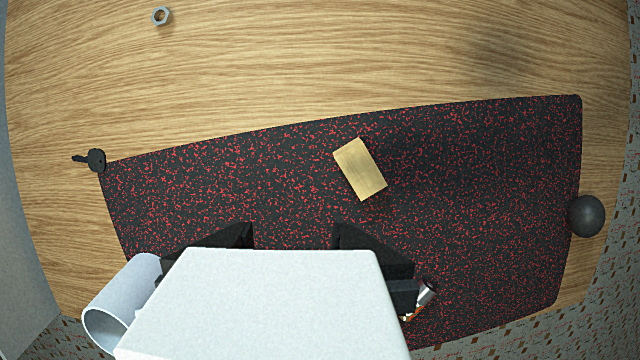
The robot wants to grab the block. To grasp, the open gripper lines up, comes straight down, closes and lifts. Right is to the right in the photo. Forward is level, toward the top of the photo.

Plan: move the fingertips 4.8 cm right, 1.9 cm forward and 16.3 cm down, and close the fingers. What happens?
It slips out as the fingers close.

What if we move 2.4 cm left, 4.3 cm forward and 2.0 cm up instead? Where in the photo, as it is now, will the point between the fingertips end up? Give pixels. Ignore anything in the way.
[219, 149]

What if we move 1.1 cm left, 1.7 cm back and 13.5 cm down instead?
[291, 184]

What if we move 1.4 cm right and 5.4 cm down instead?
[321, 196]

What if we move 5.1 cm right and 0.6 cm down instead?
[399, 227]

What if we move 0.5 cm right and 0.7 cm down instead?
[304, 228]

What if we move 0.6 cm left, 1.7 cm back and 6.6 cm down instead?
[290, 214]

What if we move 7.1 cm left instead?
[152, 230]

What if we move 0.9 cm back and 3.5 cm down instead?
[297, 222]
